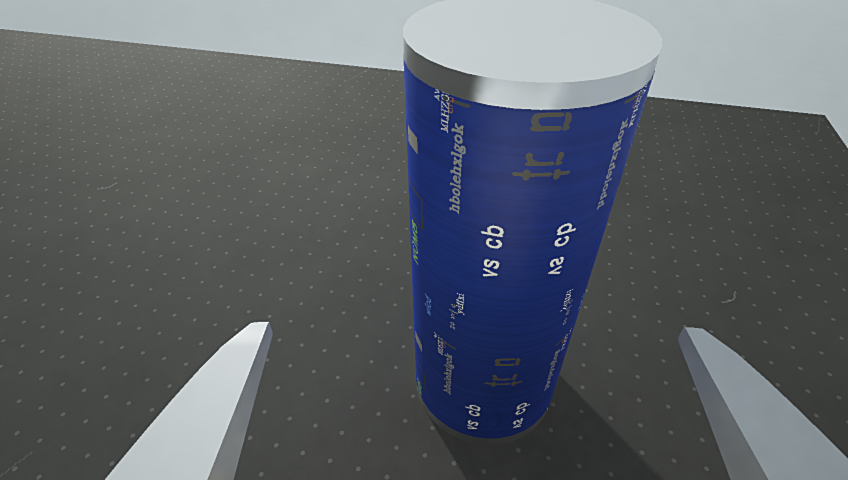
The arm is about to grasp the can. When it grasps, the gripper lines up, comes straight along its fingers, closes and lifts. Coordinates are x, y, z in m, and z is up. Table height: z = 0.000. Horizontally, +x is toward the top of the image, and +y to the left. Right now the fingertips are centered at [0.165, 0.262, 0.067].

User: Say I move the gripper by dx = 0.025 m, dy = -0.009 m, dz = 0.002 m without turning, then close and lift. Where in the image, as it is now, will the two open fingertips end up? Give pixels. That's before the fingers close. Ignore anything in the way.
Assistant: [318, 256] and [680, 259]

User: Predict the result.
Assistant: It's held firmly, and lifts cleanly.
